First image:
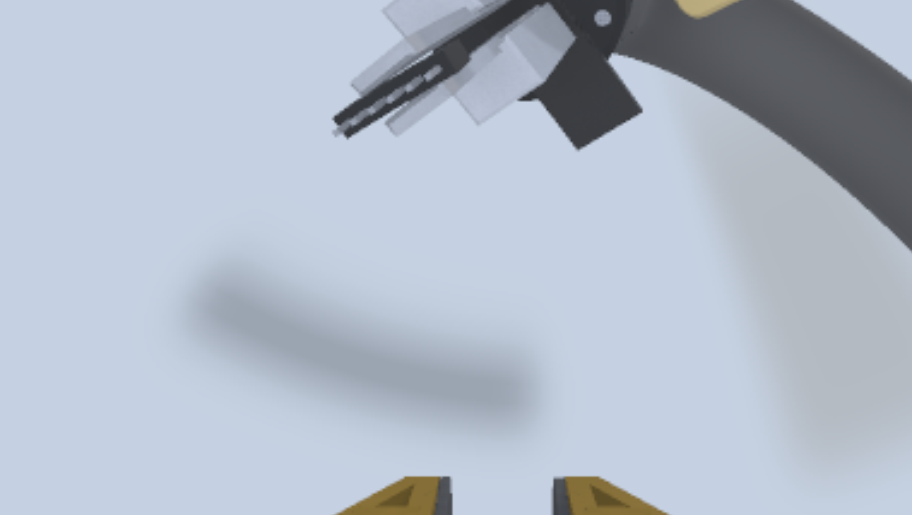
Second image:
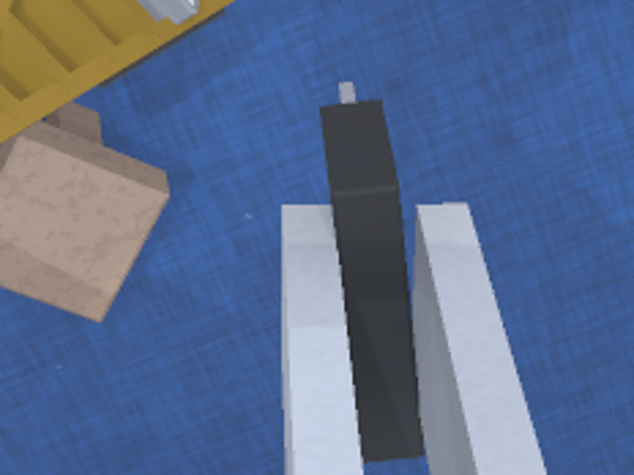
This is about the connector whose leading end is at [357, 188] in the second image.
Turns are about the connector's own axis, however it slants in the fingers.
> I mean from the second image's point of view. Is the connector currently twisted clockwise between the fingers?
no
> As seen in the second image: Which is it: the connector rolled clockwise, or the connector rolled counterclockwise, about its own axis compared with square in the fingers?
counterclockwise
